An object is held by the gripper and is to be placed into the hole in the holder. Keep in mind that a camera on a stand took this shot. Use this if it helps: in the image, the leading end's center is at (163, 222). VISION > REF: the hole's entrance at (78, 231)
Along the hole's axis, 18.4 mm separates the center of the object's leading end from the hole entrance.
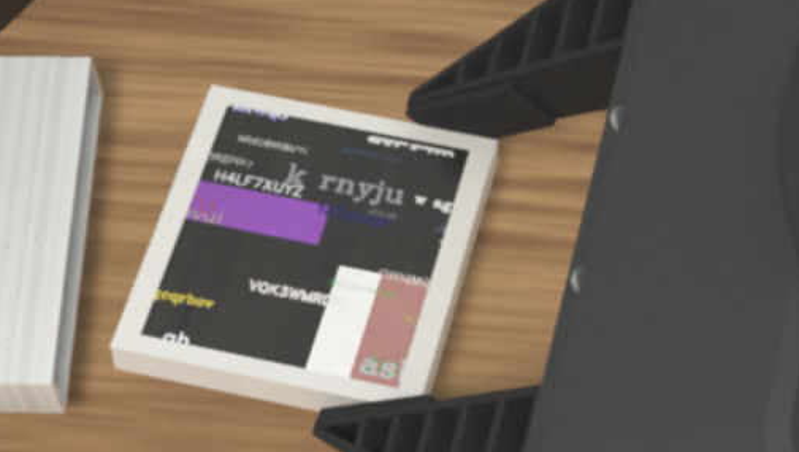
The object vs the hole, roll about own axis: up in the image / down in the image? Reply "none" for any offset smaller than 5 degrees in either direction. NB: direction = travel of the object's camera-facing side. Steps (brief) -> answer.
Across its leading end, its midline runs from (111, 357) to (212, 96)
Matched to the hole, that would run from (115, 368) to (209, 83)
So it's rolled about 8° up in the image
=> up
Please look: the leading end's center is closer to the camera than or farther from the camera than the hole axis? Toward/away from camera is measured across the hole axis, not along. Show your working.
Leading end at (163, 222), hole at (78, 231)
Gap along the axis ≈ 18.4 mm
Pushed straight in, it lands at (75, 220)
Its miss has a component of 3.4 px closer to the camera
Scale that way ≈ 0.96 px/mm
Offset = 3.4 / 0.96 = 3.5 mm
=> closer
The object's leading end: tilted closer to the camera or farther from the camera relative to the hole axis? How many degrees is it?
farther, 6 degrees
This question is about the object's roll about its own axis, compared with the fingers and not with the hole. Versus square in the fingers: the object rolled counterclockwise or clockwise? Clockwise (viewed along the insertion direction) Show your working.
Across its leading end, its midline runs from (111, 357) to (212, 96)
Square in the fingers, that would run from (115, 368) to (209, 83)
So it's rolled about 8° clockwise
=> clockwise
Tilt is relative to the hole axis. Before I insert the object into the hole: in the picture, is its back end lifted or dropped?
Dropped
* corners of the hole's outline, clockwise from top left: (91, 65), (101, 95), (64, 404), (53, 379)
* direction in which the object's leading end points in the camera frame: [-0.97, -0.19, 0.15]
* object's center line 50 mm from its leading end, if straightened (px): (407, 225)
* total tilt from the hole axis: 12 degrees
